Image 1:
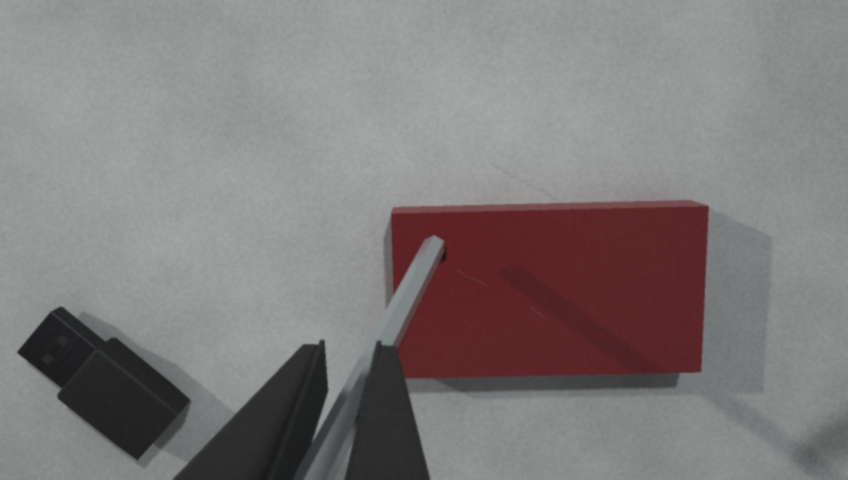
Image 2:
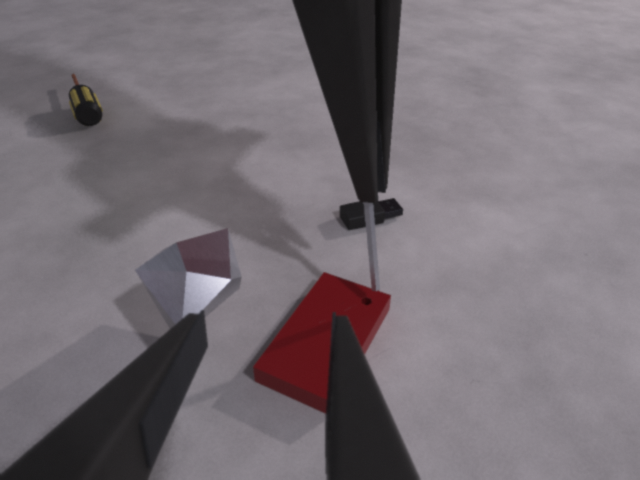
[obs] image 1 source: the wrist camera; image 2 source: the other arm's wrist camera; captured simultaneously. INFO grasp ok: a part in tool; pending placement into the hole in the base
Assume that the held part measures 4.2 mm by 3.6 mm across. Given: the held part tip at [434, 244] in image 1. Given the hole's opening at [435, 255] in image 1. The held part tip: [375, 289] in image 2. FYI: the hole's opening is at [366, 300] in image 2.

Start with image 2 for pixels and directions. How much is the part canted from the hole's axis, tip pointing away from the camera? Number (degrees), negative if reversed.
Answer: -18
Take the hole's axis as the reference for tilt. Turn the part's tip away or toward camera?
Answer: away
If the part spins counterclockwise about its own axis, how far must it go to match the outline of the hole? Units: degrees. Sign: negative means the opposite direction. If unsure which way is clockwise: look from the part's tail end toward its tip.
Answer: 1
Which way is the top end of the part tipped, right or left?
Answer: It's tipped left.
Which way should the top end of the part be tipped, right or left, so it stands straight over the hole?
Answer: It should be tipped right.
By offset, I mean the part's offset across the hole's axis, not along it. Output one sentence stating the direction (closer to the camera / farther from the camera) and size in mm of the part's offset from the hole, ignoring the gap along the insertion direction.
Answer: The part is 1.1 mm closer to the camera.
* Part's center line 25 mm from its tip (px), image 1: [398, 314]
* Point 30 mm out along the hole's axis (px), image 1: [437, 293]
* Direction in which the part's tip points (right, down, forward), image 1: [0.23, -0.42, 0.88]
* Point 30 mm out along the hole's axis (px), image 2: [371, 248]
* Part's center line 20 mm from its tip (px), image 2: [372, 246]
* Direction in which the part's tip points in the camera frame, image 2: [0.11, 0.93, 0.34]
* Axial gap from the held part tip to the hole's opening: 8.6 mm
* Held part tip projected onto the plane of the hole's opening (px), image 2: [374, 303]
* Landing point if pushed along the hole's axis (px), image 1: [434, 236]
